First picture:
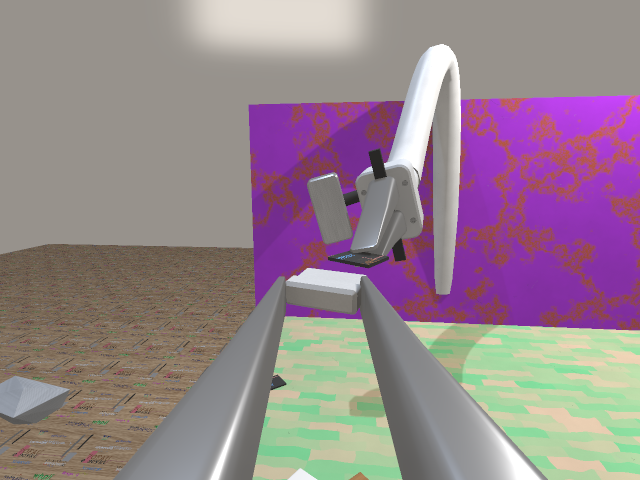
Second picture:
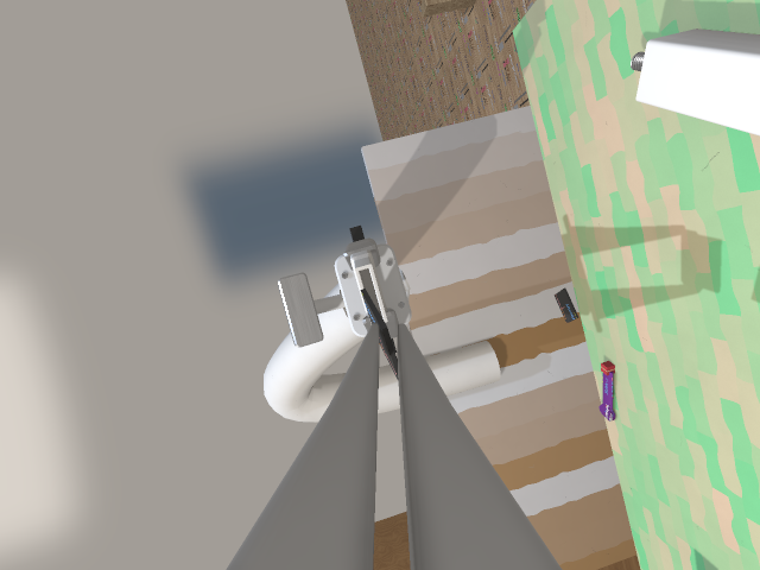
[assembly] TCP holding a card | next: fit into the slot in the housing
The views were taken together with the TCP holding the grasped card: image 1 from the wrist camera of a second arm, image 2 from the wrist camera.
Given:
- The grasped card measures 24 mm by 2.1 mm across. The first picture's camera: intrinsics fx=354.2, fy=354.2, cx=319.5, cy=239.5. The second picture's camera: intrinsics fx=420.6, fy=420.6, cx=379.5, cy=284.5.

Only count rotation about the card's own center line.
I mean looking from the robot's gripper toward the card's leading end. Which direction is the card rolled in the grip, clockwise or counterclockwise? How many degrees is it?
15 degrees counterclockwise
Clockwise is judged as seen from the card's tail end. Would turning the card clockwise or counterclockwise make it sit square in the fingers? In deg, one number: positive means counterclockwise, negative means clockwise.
-15
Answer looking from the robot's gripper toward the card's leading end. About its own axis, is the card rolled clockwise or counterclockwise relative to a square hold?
Counterclockwise
